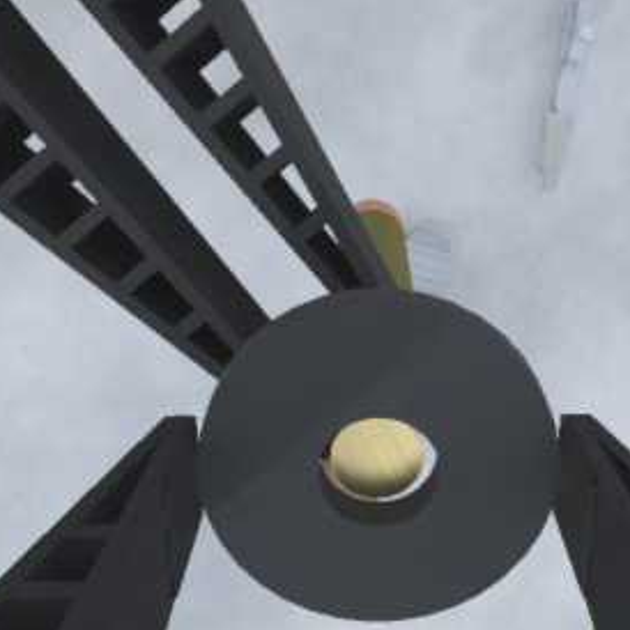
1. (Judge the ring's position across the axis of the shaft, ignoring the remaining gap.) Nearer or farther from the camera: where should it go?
farther

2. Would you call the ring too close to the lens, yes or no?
Yes

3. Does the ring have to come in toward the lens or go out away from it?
out
